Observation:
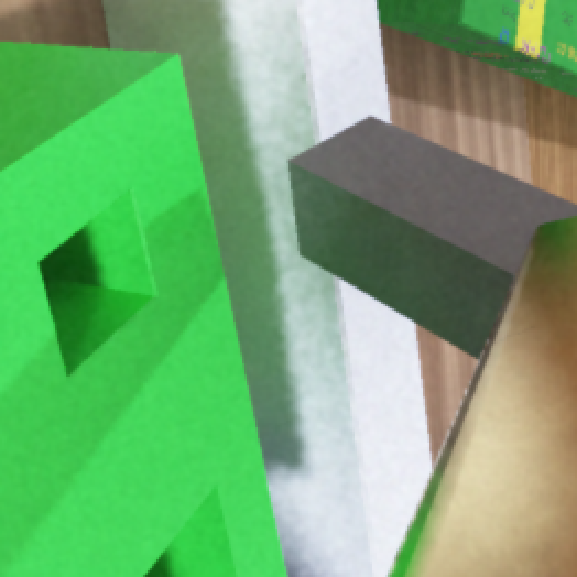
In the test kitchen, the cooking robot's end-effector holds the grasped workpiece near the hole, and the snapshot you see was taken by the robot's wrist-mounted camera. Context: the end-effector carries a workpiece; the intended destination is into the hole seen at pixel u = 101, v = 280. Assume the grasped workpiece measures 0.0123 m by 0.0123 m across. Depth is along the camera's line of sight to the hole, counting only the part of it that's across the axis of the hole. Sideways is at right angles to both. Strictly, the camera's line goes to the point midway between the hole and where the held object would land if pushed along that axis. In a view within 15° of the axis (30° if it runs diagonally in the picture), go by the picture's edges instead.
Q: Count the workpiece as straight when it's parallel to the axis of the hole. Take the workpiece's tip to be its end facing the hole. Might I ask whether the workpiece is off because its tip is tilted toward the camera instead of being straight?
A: No
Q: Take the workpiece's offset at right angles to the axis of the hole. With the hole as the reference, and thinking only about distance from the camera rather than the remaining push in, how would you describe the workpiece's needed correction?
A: Closer to the camera
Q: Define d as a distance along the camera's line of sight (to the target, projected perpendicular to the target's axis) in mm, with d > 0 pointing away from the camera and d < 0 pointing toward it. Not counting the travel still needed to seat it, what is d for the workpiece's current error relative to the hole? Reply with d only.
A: 22
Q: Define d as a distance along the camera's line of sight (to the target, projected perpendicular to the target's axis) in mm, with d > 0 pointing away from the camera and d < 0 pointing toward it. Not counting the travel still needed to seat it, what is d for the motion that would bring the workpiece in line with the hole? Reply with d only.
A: -22
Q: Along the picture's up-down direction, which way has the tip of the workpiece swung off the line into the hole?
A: Upward
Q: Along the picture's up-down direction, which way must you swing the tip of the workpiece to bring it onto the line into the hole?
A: Downward
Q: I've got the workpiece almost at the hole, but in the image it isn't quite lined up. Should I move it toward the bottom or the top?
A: bottom
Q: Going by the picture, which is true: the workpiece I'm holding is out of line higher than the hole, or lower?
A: higher
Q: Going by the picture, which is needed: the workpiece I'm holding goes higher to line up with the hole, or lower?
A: lower
